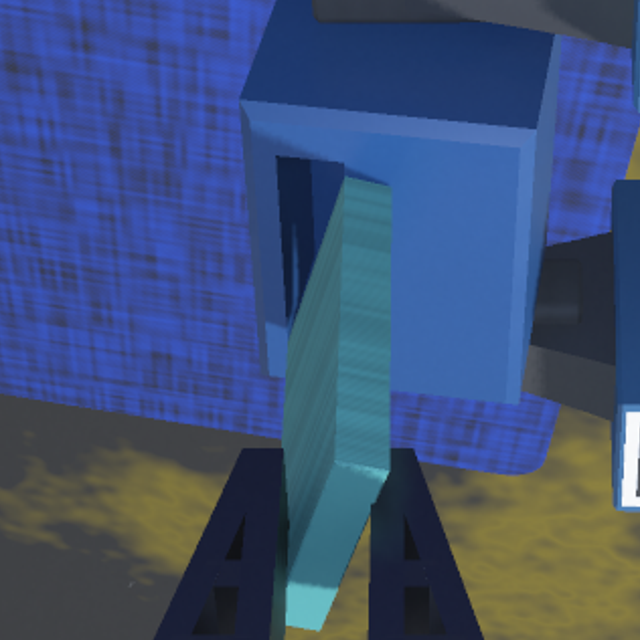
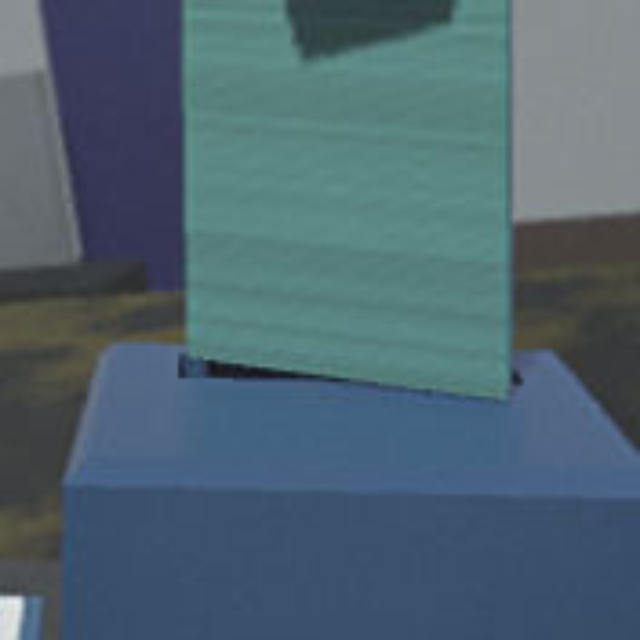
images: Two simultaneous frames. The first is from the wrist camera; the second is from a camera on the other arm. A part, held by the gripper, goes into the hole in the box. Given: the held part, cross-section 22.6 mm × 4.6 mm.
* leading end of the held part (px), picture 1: [337, 266]
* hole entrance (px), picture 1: [314, 257]
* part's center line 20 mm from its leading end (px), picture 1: [332, 414]
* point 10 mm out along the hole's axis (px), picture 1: [293, 326]
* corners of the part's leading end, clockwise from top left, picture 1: [344, 175], [391, 185], [331, 349], [287, 340]
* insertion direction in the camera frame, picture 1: [0.16, -0.72, 0.67]
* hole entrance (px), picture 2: [346, 368]
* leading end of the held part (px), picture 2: [348, 366]
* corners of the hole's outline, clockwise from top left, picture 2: [179, 352], [506, 358], [524, 384], [177, 378]
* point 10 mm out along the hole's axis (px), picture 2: [344, 228]
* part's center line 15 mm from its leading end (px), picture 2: [346, 160]
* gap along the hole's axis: 0.8 mm
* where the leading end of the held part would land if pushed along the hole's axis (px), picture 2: [348, 378]
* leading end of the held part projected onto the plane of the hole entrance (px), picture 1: [339, 260]
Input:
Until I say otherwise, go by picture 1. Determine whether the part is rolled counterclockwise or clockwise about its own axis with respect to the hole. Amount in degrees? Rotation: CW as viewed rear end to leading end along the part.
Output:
16.3° clockwise
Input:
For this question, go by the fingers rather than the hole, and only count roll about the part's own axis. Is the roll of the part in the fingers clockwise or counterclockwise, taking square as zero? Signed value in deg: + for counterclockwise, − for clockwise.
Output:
-16.3
